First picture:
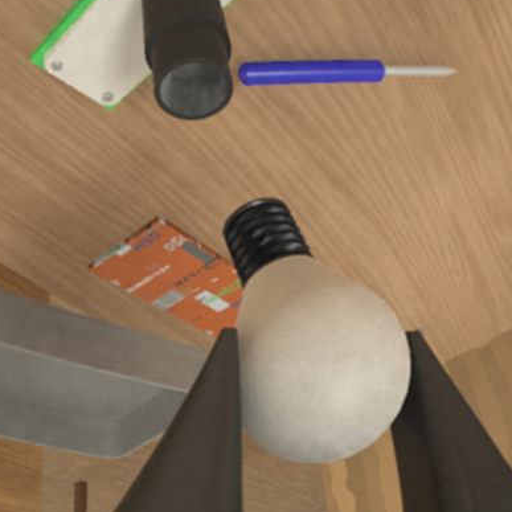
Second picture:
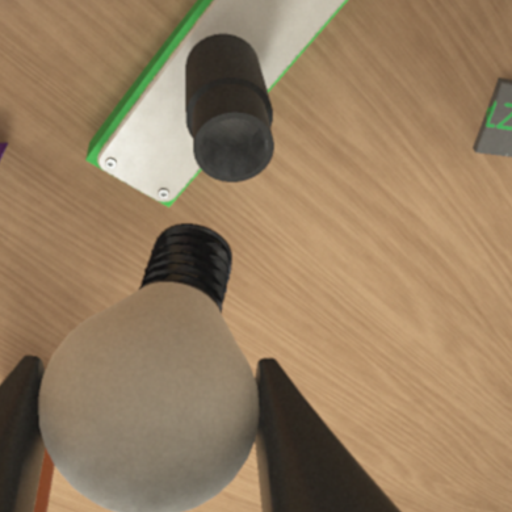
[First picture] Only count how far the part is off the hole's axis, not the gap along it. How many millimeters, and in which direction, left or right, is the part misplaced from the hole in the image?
10.4 mm, right

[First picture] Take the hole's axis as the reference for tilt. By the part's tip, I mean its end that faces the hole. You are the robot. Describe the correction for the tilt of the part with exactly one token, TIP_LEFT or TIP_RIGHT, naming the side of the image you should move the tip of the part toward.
TIP_RIGHT

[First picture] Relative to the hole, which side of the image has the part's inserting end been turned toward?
Left

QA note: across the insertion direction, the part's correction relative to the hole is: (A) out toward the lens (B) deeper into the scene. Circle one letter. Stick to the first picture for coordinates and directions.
A

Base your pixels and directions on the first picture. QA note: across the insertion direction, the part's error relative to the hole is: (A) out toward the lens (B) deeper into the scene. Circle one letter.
B

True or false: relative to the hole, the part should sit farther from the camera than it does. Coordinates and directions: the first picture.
False
